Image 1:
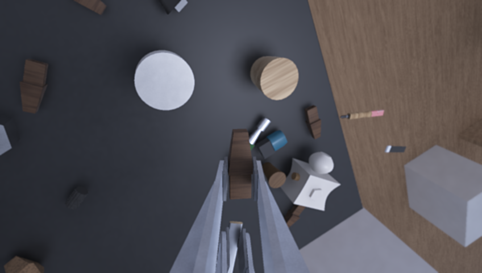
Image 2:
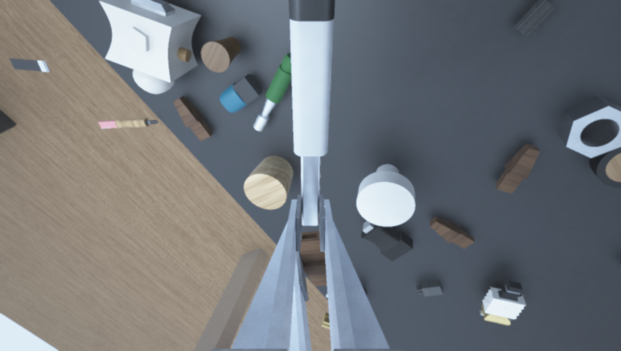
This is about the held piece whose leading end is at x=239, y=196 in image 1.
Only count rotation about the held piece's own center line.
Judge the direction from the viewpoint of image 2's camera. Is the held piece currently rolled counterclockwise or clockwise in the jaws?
Clockwise
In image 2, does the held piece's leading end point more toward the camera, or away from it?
Toward
